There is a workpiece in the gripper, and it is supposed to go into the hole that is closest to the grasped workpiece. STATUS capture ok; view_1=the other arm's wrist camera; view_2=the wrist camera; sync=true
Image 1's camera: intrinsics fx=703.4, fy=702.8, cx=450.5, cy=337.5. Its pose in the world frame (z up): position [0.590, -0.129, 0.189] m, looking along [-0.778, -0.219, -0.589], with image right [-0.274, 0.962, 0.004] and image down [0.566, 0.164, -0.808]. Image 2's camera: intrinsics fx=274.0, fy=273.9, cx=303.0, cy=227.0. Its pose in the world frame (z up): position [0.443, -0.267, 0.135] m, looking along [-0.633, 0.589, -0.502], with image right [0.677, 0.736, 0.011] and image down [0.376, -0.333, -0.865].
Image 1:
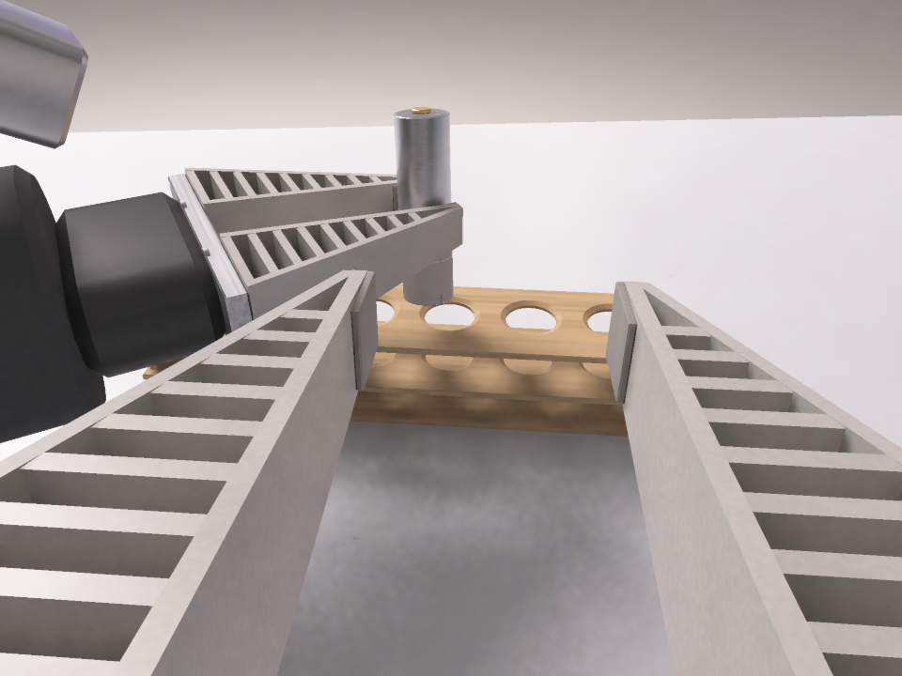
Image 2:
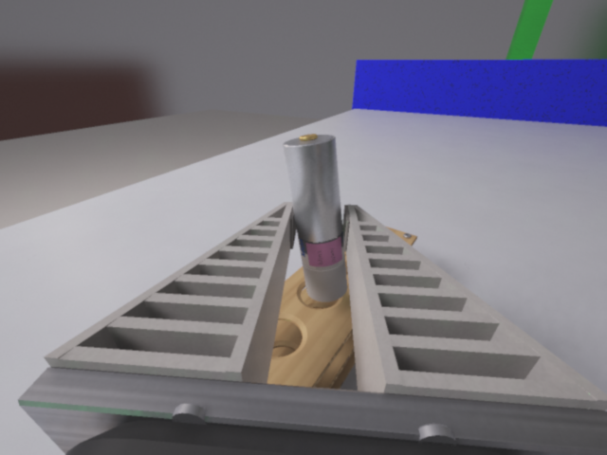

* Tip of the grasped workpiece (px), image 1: [428, 296]
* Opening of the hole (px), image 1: [449, 313]
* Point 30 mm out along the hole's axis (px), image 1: [449, 244]
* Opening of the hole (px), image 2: [319, 292]
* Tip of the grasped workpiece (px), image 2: [326, 288]
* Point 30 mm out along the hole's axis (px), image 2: [322, 242]
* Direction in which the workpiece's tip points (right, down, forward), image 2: [0.13, 0.89, 0.44]
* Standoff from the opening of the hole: 12.4 mm
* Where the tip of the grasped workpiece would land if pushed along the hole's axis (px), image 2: [325, 308]
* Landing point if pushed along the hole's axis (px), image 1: [429, 323]

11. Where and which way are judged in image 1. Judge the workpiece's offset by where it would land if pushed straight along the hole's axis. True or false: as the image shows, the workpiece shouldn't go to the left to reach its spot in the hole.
True

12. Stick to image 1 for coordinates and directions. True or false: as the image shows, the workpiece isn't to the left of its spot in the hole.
False

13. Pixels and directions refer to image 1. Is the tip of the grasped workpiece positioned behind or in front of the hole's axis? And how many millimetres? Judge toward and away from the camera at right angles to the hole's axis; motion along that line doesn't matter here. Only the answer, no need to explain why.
7.1 mm in front

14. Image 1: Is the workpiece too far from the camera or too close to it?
Too close to the camera, by 7.1 mm.

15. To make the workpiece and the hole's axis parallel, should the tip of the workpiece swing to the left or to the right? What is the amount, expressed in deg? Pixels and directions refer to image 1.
1 deg left

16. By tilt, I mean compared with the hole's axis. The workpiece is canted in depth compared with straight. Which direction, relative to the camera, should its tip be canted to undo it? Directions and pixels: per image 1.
Away from the camera

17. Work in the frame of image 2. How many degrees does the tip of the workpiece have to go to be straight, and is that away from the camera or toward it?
3°, away from the camera

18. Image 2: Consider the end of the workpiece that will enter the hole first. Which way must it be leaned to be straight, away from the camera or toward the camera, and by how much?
Away from the camera, 3°
